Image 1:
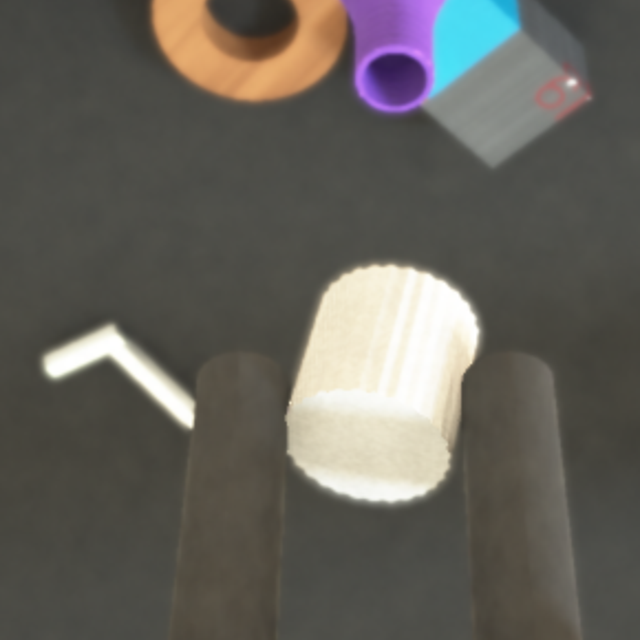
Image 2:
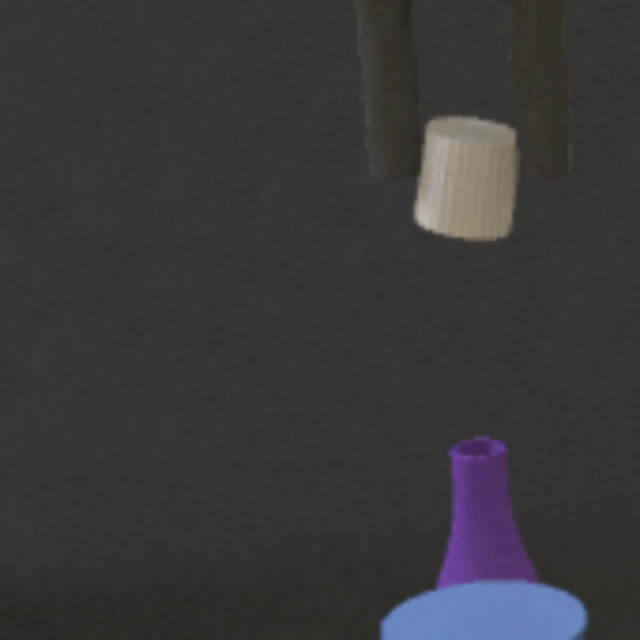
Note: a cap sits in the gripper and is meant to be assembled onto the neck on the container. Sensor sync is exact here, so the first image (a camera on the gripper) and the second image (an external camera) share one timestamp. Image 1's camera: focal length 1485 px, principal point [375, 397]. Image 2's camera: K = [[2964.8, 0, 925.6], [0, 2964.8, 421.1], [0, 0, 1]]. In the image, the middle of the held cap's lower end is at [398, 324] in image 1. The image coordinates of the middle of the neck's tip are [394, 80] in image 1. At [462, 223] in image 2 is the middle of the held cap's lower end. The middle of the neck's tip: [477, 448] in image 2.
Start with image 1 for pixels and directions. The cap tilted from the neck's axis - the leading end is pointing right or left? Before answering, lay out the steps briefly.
Leading end at [398, 324]
10 mm back along its center line: [380, 390]
If it were straight, that would be at [399, 390]
The difference has a component of 18.3 px left
At about 9.35 px/mm, that's 18.3 / 9.35 = 2.0 mm
Its tail end leans asin(2.0 / 10) = 12° that way, so its leading end points right
=> Right

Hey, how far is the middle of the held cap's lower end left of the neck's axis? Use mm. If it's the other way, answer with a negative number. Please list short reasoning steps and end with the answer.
Leading end at [398, 324], neck at [394, 80]
Gap along the axis ≈ 45.4 mm
Pushed straight on, it lands at [394, 83]
Its miss has a component of 0.4 px left
Scale that way ≈ 7.58 px/mm
Offset = 0.4 / 7.58 = 0.1 mm
=> 0.1

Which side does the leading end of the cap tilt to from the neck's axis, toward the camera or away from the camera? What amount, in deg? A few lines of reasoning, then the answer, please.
If it were straight, the cap would be seen about 45° from end-on
It's seen about 47° from end-on
Its tail end leans 47 - 45 = 2° away from the camera, so its leading end points toward the camera
=> 2° toward

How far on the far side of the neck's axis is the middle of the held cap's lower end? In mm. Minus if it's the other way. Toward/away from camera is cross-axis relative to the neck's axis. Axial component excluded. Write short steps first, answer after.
Image 1: leading end at [398, 324], neck at [394, 80]
Image 2: leading end at [462, 223], neck at [477, 448]
Let g be the gap along the axis, d the offset away from image 1's camera, and s the offset to the right in image 1
s ≈ 0.0 mm
In image 1 it looks 26.6 mm out along the axis: 0.58 g + 0.82 d = 26.6
In image 2 it looks 42.6 mm out along the axis: 0.94 g + 0.35 d + 0.07 s = 42.6
Solving: g = 45.1 mm, d = 0.5 mm
=> 0.5

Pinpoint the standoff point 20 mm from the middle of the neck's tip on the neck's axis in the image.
[396, 176]

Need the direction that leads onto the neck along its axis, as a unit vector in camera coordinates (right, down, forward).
[0.00, -0.74, 0.68]

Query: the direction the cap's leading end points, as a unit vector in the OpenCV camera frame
[0.20, -0.74, 0.65]

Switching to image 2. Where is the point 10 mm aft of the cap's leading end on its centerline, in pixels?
[469, 173]

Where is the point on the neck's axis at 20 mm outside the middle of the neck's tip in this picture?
[470, 351]

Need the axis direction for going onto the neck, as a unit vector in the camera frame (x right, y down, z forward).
[0.01, 0.94, 0.35]

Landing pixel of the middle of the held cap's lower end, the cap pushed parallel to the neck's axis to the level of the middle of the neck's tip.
[478, 447]
